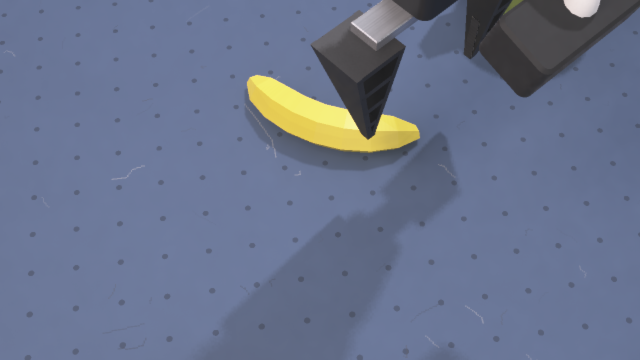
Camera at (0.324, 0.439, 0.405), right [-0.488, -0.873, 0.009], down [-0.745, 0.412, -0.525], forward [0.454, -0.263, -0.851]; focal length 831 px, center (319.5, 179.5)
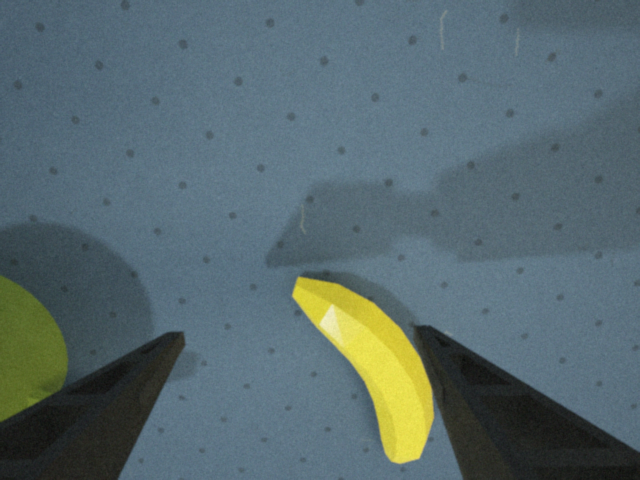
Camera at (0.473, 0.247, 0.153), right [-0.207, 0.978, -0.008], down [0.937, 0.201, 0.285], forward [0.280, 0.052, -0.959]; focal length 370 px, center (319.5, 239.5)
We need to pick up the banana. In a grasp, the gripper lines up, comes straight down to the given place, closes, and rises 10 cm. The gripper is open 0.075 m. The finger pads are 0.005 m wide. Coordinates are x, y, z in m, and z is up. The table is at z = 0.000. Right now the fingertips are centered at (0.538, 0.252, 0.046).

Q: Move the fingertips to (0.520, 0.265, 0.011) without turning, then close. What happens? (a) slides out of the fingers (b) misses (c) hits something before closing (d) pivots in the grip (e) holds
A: b
